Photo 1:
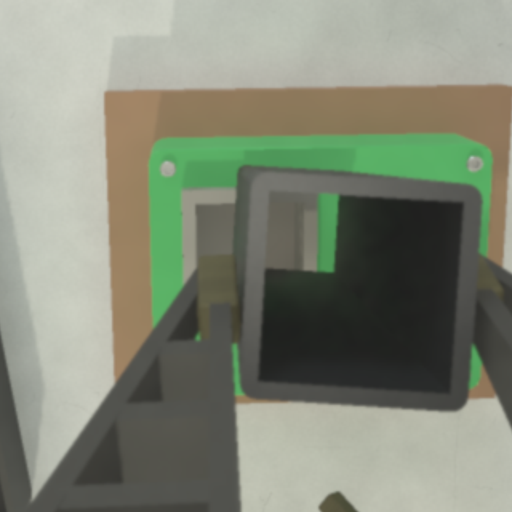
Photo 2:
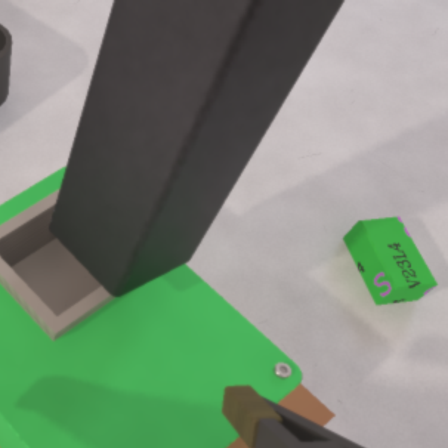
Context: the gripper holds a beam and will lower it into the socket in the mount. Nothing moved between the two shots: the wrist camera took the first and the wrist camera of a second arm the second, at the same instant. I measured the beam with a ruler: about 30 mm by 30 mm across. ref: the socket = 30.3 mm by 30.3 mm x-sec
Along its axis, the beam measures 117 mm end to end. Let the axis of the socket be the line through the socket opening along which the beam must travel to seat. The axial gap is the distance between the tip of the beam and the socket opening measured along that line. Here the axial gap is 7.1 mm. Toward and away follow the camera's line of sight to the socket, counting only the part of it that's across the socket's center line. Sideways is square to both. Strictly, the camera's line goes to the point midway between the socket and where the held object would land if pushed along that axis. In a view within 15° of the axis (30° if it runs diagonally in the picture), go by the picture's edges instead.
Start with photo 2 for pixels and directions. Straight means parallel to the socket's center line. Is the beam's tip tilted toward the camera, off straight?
Yes.

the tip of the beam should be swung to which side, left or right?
right

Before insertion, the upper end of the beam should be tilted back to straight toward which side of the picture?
Left

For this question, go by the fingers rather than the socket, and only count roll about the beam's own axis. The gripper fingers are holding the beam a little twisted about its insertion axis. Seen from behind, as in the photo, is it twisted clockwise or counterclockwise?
Clockwise

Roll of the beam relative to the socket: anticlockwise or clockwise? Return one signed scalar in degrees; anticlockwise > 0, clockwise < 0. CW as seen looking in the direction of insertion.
-4

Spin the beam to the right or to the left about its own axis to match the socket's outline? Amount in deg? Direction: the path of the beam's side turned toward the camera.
Right, 4°
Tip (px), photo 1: x=289, y=222
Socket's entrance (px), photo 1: x=250, y=255
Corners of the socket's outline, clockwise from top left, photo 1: x=195, y=204, x=304, y=202, x=303, y=306, x=197, y=308
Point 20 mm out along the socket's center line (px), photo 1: x=256, y=276
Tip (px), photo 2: x=119, y=242
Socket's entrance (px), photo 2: x=62, y=253
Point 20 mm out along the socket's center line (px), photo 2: x=73, y=207
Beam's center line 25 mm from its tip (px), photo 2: x=151, y=170
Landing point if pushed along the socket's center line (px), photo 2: x=113, y=257
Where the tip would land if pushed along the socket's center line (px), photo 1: x=286, y=217

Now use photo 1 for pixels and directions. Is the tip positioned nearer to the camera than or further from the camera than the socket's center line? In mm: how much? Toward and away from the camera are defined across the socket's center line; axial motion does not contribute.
Nearer, 6.6 mm
